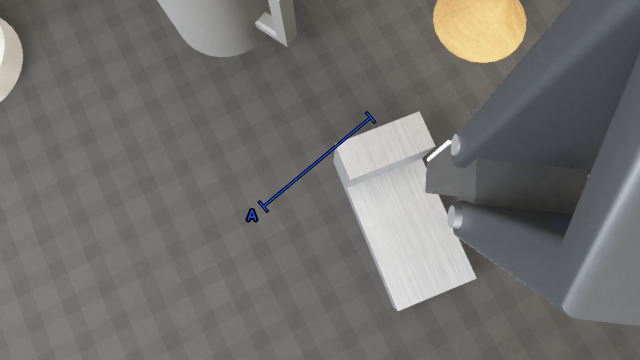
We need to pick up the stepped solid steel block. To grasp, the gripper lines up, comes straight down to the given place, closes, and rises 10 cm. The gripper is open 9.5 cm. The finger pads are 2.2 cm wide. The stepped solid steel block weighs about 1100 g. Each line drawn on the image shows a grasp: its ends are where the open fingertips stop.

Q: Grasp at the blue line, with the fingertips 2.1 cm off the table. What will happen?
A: A finger catches its edge, and pushes it aside.
